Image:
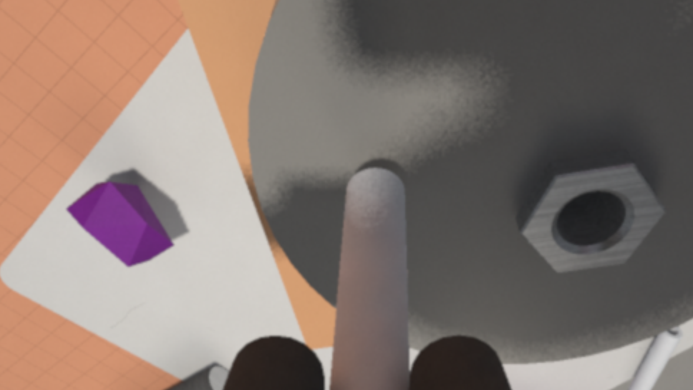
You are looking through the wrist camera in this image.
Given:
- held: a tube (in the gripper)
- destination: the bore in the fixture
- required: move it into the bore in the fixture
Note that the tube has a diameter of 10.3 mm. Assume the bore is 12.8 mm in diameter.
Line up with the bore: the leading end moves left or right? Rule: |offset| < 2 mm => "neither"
right
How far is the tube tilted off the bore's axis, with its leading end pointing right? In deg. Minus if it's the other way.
2
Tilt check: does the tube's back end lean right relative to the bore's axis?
no
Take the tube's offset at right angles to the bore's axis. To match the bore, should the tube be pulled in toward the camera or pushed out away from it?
Pushed out
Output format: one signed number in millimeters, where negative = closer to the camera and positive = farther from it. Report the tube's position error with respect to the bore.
-19.9
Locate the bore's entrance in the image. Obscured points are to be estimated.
[592, 223]
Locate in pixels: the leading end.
[375, 192]
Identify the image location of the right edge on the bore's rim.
[627, 214]
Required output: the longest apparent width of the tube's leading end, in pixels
58 px
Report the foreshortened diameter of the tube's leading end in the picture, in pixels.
48 px
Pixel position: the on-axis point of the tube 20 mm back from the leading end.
[373, 267]
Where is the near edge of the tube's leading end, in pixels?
[366, 169]
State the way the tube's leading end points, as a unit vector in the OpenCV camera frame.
[0.03, -0.67, 0.74]
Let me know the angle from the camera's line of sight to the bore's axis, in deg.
41°
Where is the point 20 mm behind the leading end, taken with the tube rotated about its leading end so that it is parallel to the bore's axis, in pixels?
[376, 265]
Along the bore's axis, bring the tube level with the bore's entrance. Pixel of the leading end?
[375, 188]
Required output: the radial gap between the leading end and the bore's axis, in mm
41.4 mm
